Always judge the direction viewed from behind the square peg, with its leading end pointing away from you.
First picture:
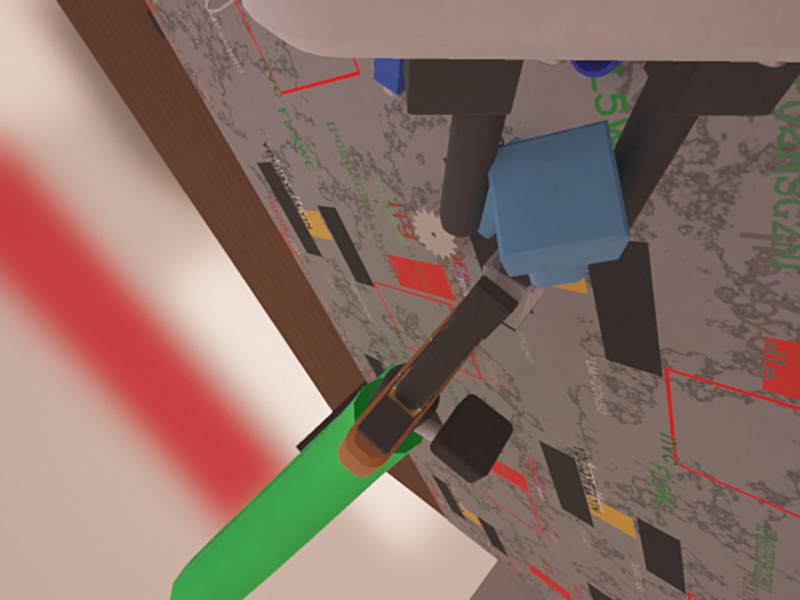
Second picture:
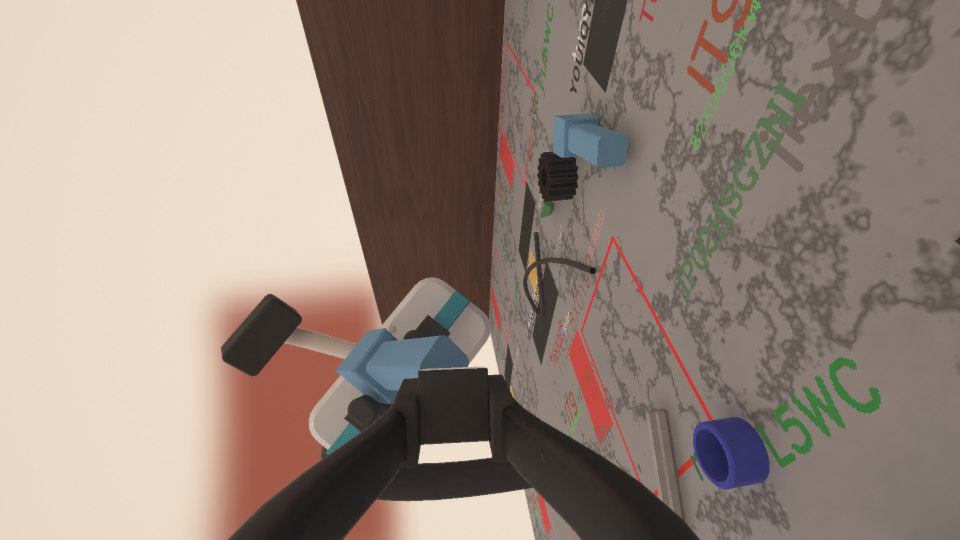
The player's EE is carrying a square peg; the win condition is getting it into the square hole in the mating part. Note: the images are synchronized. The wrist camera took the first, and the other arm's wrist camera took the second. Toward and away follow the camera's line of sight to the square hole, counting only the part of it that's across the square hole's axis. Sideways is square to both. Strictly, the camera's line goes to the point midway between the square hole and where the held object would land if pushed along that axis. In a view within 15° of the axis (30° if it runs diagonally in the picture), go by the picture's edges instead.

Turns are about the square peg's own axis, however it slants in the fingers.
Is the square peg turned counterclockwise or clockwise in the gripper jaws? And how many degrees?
5° counterclockwise
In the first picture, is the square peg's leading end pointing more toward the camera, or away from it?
Away
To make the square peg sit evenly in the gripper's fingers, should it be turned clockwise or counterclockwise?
Clockwise
